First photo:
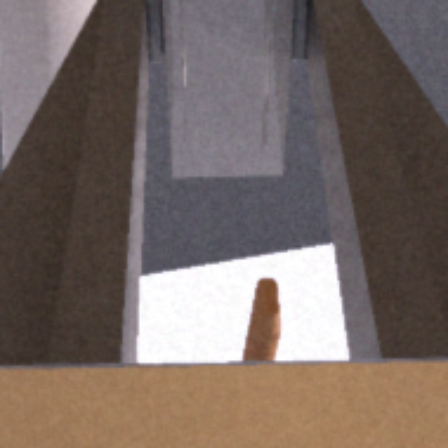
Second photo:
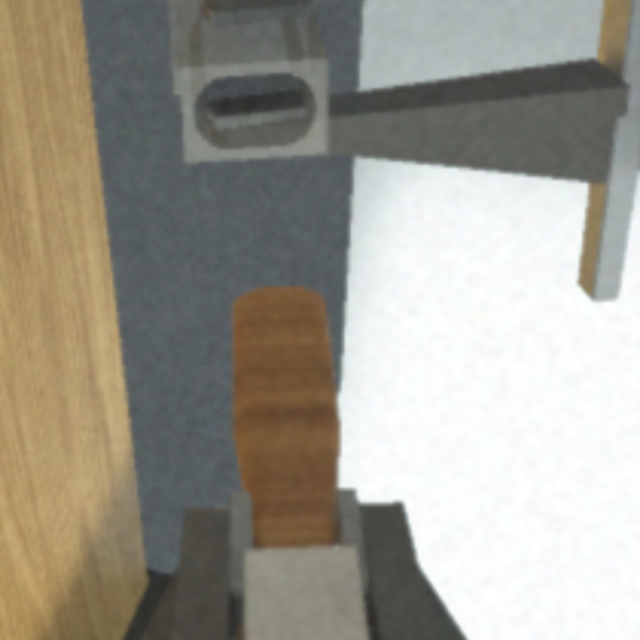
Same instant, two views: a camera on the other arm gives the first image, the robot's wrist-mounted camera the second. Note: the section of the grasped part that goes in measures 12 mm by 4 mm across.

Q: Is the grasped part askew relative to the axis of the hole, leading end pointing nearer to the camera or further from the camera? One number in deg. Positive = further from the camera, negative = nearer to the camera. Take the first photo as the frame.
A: -2
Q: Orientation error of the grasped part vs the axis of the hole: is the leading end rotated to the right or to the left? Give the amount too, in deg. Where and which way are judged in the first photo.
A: right, 4°
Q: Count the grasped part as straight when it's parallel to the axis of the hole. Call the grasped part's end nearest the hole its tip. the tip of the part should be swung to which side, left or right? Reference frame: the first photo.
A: left
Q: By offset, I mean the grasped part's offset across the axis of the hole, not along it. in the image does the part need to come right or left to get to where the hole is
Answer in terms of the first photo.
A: left
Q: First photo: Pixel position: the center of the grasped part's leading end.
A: (271, 295)
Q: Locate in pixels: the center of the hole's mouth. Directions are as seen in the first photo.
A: (225, 111)
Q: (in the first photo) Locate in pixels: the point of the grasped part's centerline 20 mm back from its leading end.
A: (259, 351)
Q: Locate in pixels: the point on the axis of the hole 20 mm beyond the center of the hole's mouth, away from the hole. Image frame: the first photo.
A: (225, 199)
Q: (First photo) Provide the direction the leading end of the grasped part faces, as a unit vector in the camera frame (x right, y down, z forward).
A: [0.05, -0.67, -0.74]
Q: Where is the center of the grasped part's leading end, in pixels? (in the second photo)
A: (278, 295)
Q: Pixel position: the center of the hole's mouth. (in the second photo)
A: (254, 111)
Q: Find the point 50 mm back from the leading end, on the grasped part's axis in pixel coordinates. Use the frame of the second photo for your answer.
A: (290, 481)
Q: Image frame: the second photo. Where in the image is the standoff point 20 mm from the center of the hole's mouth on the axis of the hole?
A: (262, 161)
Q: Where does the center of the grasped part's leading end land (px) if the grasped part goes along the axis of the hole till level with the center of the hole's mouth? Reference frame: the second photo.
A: (259, 161)
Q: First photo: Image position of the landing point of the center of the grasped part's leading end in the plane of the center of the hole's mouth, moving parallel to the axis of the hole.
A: (281, 113)
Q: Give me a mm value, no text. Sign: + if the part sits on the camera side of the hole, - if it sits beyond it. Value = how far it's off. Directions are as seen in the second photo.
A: -8
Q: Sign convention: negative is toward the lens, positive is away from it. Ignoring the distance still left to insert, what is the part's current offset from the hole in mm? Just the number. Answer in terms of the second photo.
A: 8
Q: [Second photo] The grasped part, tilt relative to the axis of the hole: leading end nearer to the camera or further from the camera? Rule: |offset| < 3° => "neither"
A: further
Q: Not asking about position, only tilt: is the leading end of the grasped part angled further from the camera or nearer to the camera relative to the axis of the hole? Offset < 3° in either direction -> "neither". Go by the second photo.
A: further
